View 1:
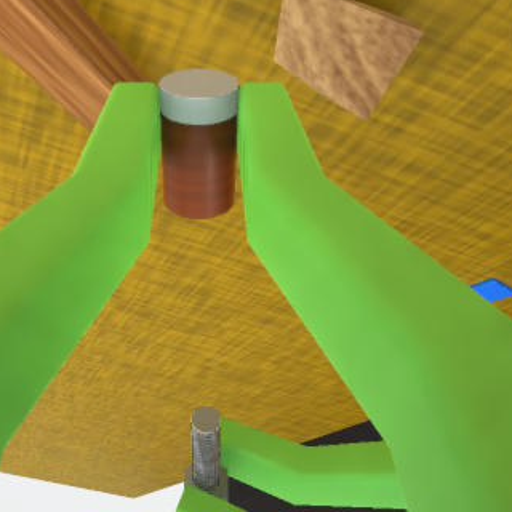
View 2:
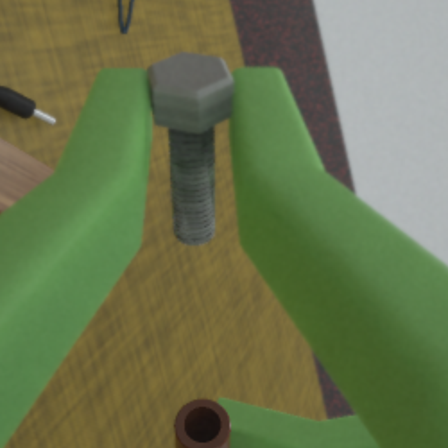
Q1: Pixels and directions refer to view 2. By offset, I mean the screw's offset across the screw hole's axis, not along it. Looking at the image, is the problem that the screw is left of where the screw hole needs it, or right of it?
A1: It's left of it.
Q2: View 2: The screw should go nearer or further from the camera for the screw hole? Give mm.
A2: Further, 1.3 mm.
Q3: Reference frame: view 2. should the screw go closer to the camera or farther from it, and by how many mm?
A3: farther from the camera, 1.3 mm
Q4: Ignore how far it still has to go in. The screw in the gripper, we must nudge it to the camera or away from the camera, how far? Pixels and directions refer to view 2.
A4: Away from the camera, 1.3 mm.
